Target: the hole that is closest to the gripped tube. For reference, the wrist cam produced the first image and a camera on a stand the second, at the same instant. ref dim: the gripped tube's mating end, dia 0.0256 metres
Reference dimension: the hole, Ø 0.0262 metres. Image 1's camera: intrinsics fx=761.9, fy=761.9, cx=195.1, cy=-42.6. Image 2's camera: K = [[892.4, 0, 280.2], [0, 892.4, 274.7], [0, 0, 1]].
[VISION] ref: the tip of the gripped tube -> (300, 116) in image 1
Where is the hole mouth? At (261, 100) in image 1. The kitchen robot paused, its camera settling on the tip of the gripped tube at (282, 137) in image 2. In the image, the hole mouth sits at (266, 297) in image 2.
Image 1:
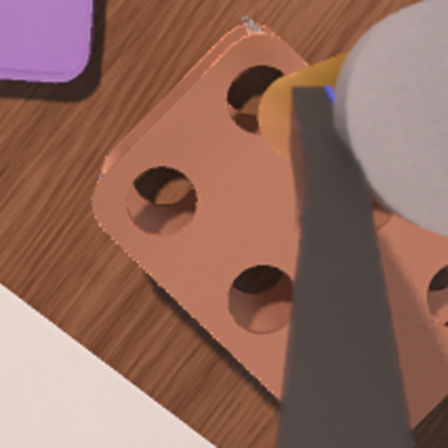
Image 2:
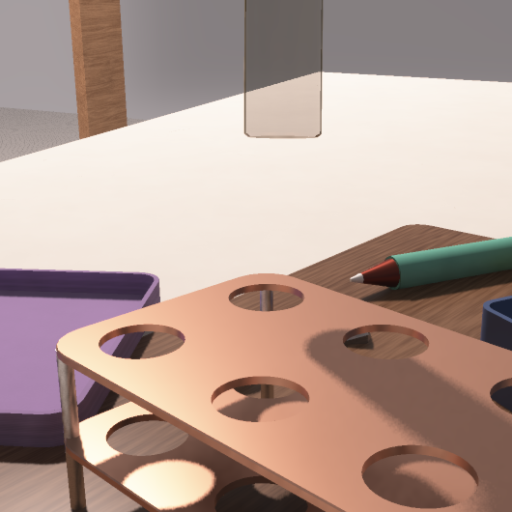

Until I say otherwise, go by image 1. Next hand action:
Tilt the gripped tube's rear end 13° down in the image, pivoting on its tip. Shift the gripped tube 5.6 mm left and 6.4 mm down in the image. Then guide it straight in.
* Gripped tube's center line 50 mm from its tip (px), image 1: (335, 116)
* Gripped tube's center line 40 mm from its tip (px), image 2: (283, 12)
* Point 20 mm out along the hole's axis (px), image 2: (266, 241)
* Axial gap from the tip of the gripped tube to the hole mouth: 54.1 mm
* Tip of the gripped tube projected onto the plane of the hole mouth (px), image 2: (283, 290)
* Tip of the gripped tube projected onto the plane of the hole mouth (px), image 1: (277, 83)
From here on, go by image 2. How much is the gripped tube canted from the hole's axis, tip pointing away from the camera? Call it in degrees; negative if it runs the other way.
-13
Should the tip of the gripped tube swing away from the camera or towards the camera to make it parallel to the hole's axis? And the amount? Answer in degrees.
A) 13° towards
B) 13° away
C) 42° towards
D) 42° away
B
